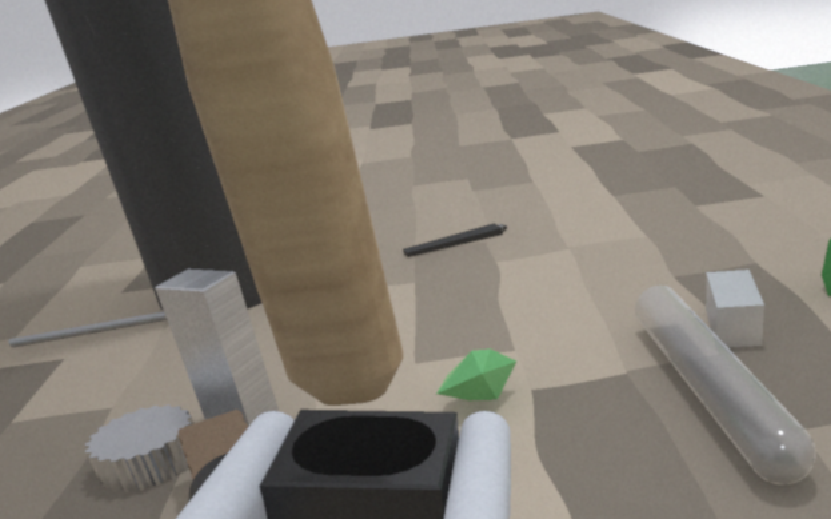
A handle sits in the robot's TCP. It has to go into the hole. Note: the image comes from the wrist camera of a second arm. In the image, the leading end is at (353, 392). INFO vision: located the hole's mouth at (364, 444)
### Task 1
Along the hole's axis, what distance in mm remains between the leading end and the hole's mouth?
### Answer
9 mm

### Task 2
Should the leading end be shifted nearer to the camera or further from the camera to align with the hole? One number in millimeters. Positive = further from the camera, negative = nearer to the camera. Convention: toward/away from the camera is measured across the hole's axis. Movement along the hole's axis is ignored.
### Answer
2

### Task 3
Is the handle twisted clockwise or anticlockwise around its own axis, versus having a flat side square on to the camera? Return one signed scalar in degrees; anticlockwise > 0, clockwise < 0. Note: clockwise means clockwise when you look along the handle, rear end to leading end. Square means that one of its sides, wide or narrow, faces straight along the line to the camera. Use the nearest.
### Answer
-20.4

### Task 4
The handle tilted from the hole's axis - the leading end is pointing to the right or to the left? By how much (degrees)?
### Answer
6.9° right

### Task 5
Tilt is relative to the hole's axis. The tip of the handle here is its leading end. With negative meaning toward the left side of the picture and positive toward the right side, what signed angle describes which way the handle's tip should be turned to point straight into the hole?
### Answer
-6.9°

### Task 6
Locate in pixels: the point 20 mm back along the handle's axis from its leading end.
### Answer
(308, 236)
